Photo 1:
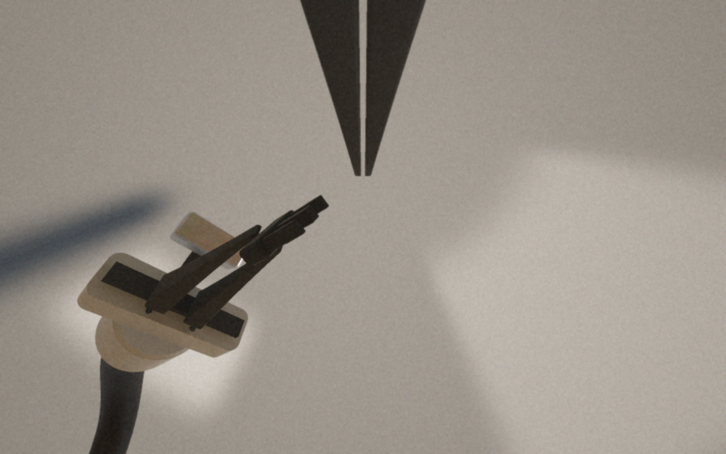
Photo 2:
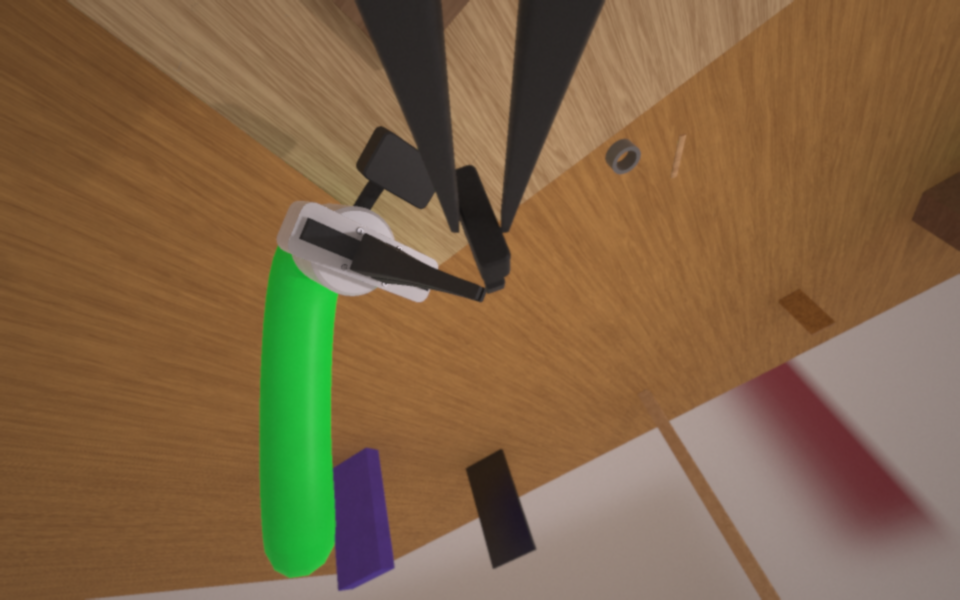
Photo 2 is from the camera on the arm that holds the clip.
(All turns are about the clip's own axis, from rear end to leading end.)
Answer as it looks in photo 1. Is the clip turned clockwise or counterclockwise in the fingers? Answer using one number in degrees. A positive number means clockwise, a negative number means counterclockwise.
19.7

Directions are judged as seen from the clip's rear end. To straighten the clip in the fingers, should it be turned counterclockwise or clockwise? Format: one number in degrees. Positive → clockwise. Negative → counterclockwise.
19.7

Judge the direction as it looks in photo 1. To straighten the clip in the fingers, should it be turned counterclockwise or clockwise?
Counterclockwise
